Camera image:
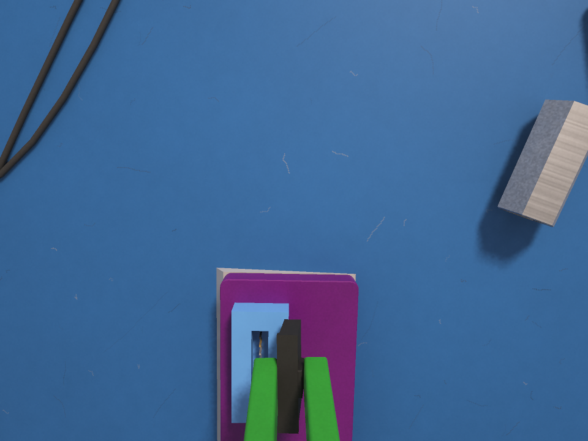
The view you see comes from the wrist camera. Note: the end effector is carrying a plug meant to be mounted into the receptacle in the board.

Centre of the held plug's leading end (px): (293, 359)
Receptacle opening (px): (259, 368)
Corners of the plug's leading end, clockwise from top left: (284, 318), (301, 319), (301, 399), (285, 399)
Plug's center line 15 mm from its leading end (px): (289, 377)
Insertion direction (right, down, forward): [-0.01, -0.14, 0.99]
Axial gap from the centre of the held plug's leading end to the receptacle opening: 5.6 mm
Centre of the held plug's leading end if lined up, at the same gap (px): (258, 376)
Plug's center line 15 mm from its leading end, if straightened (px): (293, 382)
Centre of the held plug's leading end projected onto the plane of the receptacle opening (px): (292, 352)
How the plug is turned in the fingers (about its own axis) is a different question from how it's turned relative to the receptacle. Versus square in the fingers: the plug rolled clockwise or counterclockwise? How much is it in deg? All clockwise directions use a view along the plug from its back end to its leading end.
0°
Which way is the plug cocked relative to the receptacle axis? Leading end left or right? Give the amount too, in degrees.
5° right
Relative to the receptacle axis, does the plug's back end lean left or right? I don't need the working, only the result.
Left
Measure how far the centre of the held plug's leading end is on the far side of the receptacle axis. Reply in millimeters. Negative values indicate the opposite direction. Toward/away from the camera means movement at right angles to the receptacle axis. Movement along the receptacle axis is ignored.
-6.7
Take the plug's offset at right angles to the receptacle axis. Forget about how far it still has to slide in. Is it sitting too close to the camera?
Yes
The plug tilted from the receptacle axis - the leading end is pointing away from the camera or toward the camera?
Away
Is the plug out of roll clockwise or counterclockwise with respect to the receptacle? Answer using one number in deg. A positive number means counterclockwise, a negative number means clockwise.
+2
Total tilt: 8°
